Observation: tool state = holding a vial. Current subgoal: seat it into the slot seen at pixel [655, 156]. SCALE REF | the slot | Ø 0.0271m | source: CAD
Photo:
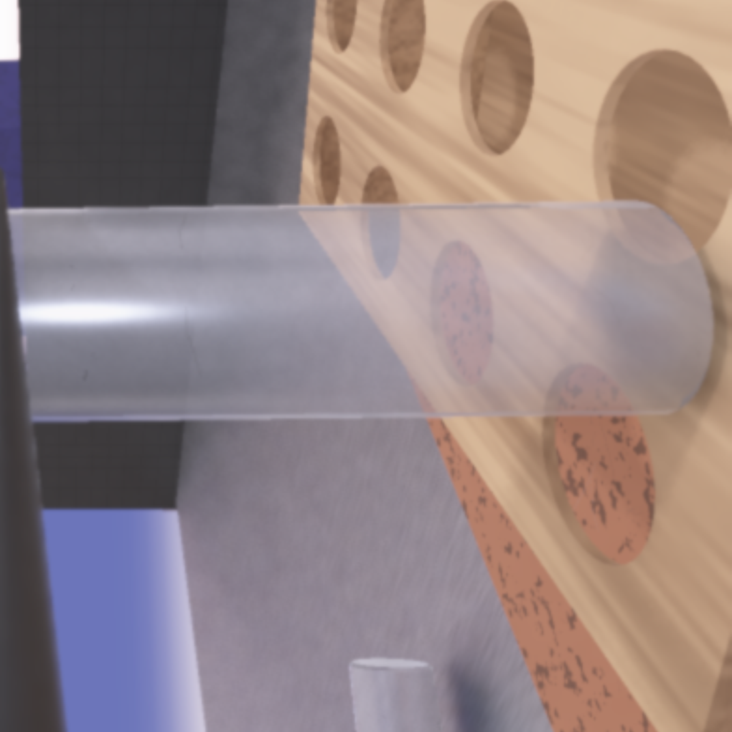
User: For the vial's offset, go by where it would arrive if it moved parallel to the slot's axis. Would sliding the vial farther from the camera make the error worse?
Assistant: Yes
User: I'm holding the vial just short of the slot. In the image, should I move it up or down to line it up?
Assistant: up
